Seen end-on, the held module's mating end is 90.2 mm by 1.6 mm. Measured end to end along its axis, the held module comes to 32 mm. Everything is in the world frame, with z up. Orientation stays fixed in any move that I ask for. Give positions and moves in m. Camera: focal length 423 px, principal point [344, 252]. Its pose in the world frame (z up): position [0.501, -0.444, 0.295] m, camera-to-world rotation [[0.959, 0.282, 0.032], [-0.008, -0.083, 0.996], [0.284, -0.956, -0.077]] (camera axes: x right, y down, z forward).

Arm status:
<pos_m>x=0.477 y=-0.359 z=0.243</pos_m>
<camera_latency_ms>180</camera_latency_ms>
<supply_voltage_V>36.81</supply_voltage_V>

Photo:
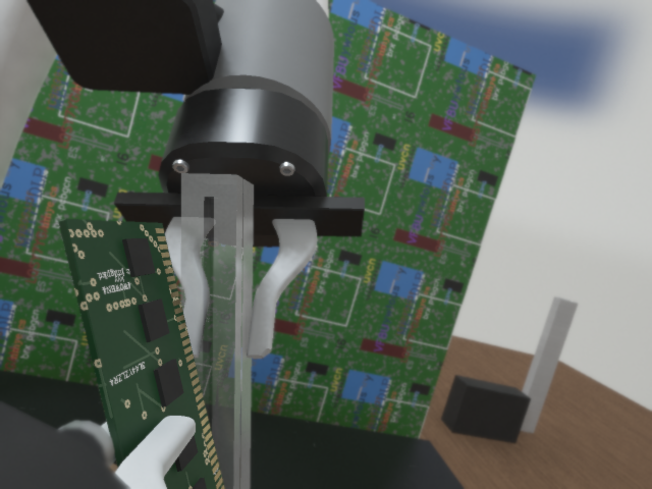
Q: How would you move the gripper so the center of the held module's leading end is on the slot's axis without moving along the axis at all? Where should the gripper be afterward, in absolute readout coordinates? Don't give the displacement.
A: x=0.475 y=-0.359 z=0.248
